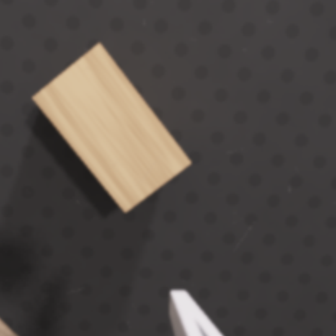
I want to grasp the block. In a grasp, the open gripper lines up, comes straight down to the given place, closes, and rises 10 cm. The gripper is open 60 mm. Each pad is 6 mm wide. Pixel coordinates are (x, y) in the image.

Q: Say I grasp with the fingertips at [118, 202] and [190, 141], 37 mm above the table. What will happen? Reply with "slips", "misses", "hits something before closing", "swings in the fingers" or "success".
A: success
